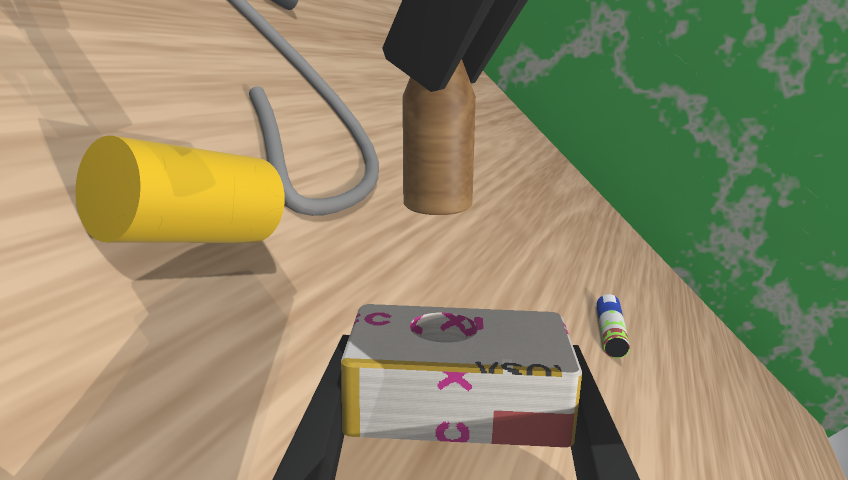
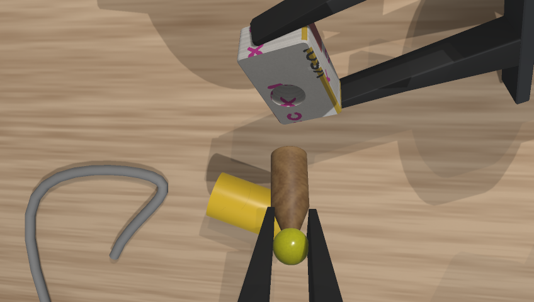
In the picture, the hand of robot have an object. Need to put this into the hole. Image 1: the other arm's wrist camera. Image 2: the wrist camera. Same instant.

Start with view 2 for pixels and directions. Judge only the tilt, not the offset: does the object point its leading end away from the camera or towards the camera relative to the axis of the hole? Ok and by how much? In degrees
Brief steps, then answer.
If it were straight, the object would be seen about 59° from end-on
It's seen about 59° from end-on
Its back end leans 59 - 59 = 0°
Answer: 0°
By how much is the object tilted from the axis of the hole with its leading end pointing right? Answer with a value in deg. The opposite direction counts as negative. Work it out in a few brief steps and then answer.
Leading end at (288, 154)
30 mm back along its center line: (290, 229)
If it were straight, that would be at (286, 229)
The difference has a component of 4.4 px right
At about 2.91 px/mm, that's 4.4 / 2.91 = 1.5 mm
Its back end leans asin(1.5 / 30) = 3° that way, so its leading end points left
Answer: -3
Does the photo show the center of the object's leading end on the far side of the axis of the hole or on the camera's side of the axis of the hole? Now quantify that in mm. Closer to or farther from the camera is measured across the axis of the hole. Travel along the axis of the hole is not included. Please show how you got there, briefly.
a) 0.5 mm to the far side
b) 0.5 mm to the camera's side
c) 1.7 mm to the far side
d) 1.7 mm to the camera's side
View 2: leading end at (288, 154), hole at (287, 96)
View 1: leading end at (437, 204), hole at (443, 326)
Let g be the gap along the axis, d the offset away from view 2's camera, and s the offset to the right in view 2
s ≈ 1.3 mm
In view 2 it looks 22.1 mm out along the axis: 0.78 g + 0.62 d = 22.1
In view 1 it looks -2.1 mm across the axis (right is positive): -0.92 d - 0.39 s = -2.1
Solving: g = 27.0 mm, d = 1.7 mm
Answer: c
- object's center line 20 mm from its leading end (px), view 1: (439, 103)
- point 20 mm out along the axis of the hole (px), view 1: (447, 237)
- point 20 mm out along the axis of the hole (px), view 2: (286, 136)
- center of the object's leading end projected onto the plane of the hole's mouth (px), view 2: (290, 98)
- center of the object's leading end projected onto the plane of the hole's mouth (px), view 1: (433, 327)
